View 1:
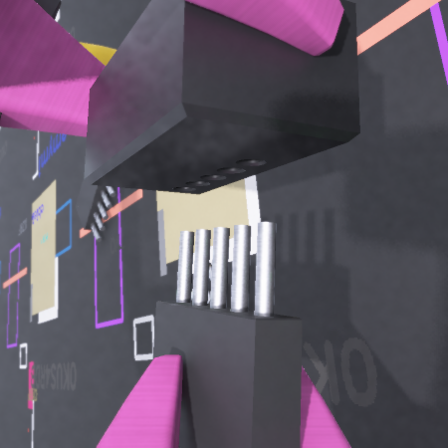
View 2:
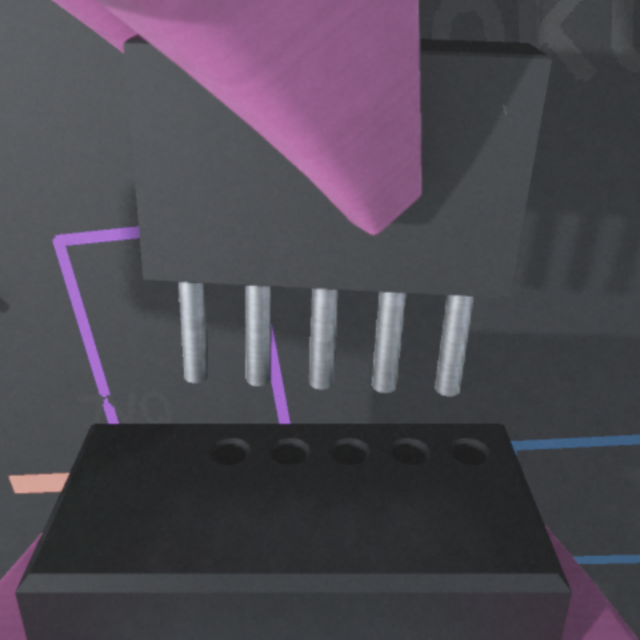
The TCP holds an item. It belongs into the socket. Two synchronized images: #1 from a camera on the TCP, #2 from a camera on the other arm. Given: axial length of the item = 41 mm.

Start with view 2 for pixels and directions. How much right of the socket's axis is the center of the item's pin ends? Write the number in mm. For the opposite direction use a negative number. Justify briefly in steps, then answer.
Leading end at (321, 382), socket at (349, 451)
Gap along the axis ≈ 10.7 mm
Pushed straight in, it lands at (320, 449)
Its miss has a component of 29.0 px left
Scale that way ≈ 7.48 px/mm
Offset = 29.0 / 7.48 = 3.9 mm
Answer: -3.9
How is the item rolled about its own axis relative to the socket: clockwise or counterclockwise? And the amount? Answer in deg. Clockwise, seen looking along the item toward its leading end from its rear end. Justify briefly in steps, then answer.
Across its leading end, its midline runs from (184, 375) to (459, 389)
Matched to the socket, that would run from (183, 378) to (458, 385)
So it's rolled about 3° clockwise
Answer: clockwise, 3°
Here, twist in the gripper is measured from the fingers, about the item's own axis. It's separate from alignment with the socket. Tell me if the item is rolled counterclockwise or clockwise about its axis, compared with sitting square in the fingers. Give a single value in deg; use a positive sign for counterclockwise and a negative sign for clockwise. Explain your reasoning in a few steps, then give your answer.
Across its leading end, its midline runs from (184, 375) to (459, 389)
Square in the fingers, that would run from (189, 418) to (433, 351)
So it's rolled about 30° clockwise
Answer: -30
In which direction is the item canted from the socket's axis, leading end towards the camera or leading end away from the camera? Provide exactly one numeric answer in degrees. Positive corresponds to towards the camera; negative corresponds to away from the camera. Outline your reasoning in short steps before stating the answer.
If it were straight, the item would be seen about 57° from end-on
It's seen about 56° from end-on
Its rear end leans 57 - 56 = 1° towards the camera, so its leading end points away from the camera
Answer: -1
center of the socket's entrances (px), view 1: (213, 177)
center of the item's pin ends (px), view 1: (221, 227)
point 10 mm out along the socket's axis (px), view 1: (212, 225)
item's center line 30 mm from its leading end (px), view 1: (214, 387)
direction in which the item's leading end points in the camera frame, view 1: [0.04, -0.99, 0.17]
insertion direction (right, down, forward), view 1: [0.01, -0.98, 0.18]
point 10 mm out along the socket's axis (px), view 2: (351, 388)
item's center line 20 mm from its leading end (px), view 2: (327, 237)
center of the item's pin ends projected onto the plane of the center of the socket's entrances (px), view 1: (222, 174)
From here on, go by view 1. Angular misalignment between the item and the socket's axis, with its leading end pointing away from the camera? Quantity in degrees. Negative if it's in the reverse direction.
-1
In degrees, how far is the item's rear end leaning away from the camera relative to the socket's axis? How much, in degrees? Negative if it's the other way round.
1
